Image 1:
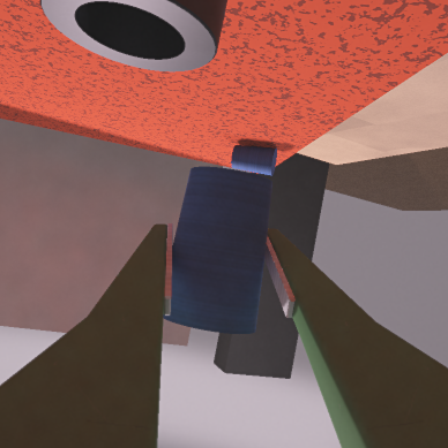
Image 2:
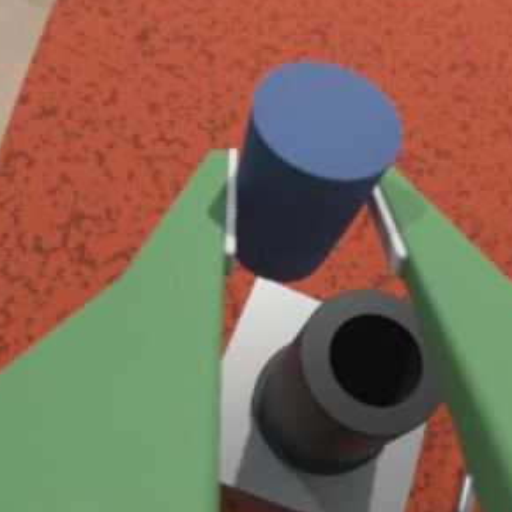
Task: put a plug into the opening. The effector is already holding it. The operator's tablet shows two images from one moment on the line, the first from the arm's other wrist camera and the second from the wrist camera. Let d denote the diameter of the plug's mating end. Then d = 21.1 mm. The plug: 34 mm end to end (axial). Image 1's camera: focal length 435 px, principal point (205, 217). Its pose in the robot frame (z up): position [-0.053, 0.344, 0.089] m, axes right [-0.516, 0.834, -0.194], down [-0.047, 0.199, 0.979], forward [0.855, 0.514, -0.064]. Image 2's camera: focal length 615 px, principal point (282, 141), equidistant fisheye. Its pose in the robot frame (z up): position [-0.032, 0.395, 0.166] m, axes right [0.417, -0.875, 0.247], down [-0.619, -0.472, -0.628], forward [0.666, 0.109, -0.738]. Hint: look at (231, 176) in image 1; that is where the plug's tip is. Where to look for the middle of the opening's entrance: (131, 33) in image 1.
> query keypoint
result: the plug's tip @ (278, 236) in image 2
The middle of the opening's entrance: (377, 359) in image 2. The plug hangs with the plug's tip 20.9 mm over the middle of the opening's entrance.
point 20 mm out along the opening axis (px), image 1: (109, 132)
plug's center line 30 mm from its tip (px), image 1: (209, 305)
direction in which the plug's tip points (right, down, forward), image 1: [0.17, -0.98, 0.06]
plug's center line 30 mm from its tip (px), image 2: (322, 131)
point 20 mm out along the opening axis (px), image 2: (417, 322)
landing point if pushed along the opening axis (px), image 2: (254, 286)
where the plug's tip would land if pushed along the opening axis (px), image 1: (248, 90)
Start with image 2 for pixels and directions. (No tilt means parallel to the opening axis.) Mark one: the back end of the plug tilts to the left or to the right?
left
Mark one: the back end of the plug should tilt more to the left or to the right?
right
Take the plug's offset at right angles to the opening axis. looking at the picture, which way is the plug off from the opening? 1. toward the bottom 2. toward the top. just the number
2
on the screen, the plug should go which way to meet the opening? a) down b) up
a
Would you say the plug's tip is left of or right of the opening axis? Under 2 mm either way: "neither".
left
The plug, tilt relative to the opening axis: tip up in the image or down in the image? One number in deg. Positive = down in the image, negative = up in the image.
-0.2
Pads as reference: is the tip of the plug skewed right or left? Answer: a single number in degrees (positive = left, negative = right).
7.6
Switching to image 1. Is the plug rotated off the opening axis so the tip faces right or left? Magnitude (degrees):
left, 1.5°
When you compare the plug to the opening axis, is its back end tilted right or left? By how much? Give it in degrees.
right, 1.5°
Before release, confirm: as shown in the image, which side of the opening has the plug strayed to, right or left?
Right
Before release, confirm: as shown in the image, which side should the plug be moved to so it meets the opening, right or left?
Left
